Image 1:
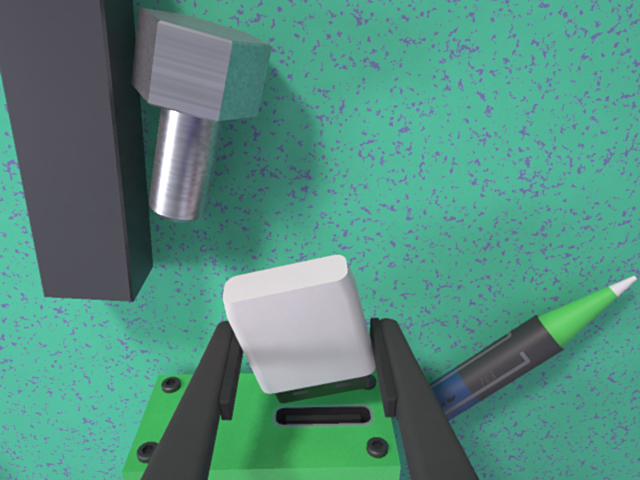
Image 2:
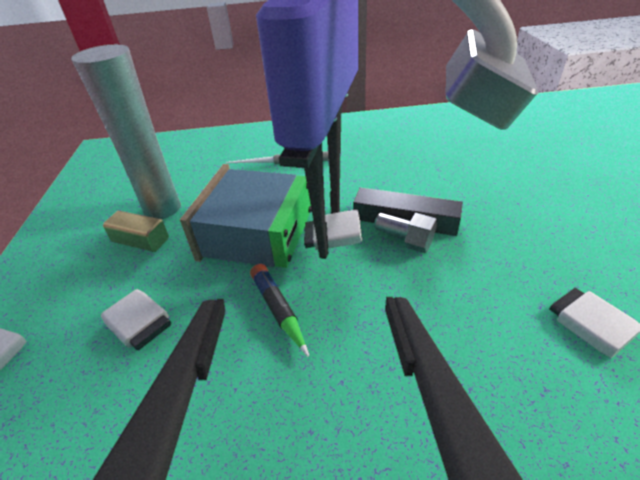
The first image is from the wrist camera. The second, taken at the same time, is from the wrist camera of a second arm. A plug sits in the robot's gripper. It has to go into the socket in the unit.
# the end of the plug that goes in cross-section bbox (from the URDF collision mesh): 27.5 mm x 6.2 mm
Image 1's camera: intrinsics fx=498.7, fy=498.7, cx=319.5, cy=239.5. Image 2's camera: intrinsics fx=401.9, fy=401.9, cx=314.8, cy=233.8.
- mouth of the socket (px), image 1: (323, 415)
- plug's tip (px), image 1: (324, 387)
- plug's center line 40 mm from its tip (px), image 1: (286, 284)
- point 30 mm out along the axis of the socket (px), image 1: (323, 332)
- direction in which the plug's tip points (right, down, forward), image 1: [0.23, 0.78, 0.58]
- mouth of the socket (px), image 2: (292, 233)
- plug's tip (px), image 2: (305, 235)
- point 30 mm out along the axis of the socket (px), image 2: (329, 237)
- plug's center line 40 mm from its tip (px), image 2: (356, 226)
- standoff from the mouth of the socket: 11 mm
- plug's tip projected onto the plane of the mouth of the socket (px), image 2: (291, 233)
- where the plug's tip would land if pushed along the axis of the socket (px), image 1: (323, 415)

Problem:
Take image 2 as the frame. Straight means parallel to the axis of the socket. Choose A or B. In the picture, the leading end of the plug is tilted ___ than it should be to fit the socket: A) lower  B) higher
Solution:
A

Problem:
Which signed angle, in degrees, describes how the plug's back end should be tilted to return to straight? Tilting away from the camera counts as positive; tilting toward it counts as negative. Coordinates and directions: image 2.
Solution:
-3.8°

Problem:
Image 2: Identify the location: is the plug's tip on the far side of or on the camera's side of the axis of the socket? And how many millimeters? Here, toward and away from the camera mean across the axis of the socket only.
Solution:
0 mm

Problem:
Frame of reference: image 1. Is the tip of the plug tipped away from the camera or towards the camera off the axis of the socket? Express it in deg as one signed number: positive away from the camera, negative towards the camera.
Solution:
10.1
